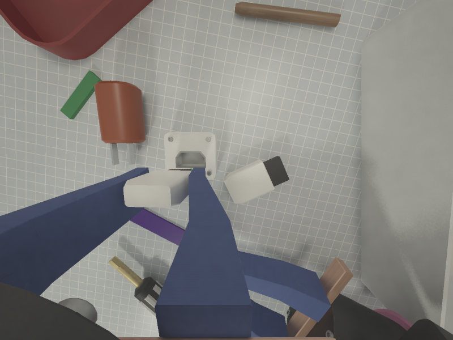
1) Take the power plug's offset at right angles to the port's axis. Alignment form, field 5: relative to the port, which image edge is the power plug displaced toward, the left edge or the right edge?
Left edge
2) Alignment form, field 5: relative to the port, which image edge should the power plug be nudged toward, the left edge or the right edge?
Right edge
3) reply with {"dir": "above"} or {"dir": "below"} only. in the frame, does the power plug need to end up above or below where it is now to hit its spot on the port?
{"dir": "above"}
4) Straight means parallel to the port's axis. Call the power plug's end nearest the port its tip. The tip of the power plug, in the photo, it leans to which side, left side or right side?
right
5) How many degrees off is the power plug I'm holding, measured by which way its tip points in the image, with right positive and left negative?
3°
